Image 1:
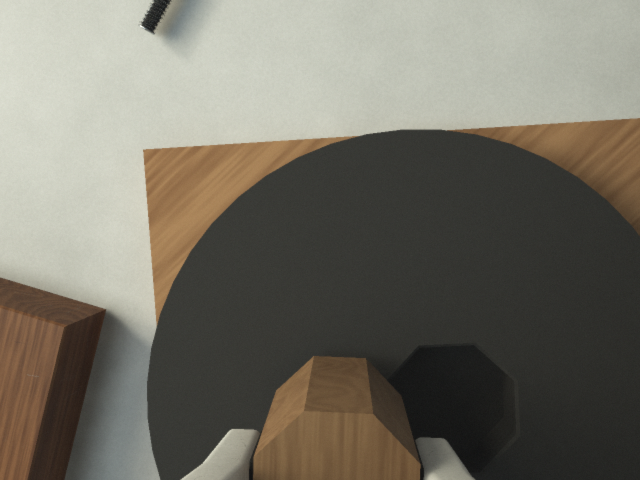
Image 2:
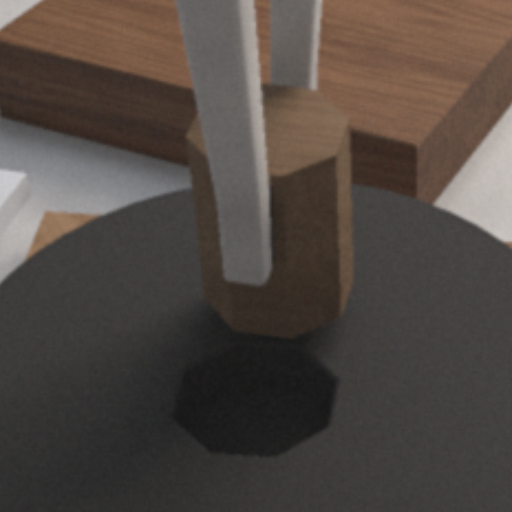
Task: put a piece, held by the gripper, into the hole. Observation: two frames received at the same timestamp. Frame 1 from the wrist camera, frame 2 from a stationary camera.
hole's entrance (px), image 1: [450, 411]
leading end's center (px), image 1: [337, 418]
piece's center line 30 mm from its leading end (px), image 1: [336, 461]
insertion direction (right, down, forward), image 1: [0.03, -0.07, 1.00]
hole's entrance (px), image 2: [254, 396]
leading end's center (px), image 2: [279, 289]
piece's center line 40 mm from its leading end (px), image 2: [270, 154]
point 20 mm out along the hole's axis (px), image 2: [249, 333]
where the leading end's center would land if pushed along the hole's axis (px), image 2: [281, 309]
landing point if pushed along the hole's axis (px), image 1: [337, 411]
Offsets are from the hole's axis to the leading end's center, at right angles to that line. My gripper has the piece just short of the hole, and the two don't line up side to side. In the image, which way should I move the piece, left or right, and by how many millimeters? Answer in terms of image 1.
Right, 30.4 mm
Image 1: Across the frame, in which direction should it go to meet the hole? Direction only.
right
